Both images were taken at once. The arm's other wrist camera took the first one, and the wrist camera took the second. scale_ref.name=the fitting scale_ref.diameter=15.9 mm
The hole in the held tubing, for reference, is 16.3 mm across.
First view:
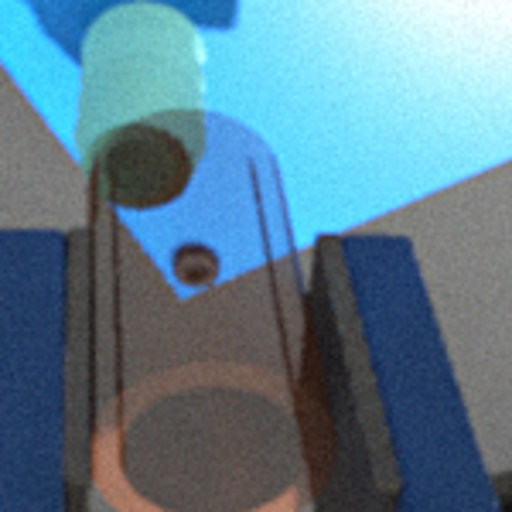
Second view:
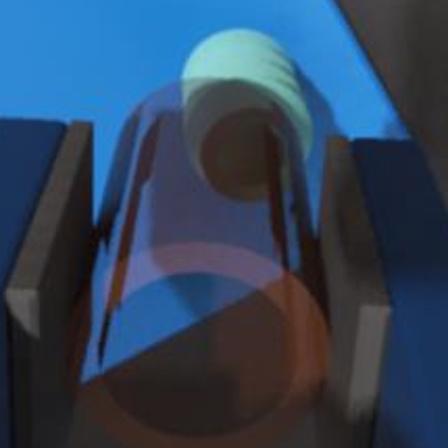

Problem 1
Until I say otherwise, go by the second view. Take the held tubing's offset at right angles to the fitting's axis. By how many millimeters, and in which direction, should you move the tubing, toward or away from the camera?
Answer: 1.1 mm away from the camera
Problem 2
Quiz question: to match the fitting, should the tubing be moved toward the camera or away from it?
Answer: Away from it
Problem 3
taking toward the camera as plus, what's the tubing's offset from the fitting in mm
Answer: +1.1 mm
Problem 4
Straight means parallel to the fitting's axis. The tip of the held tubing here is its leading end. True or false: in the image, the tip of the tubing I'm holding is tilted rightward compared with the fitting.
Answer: True
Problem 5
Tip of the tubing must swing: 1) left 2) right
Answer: 1
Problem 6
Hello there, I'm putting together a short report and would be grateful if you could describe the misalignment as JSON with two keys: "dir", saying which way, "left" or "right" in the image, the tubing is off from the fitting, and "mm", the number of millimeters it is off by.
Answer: {"dir": "left", "mm": 5.1}
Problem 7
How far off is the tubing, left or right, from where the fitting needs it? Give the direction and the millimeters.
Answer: 5.1 mm left
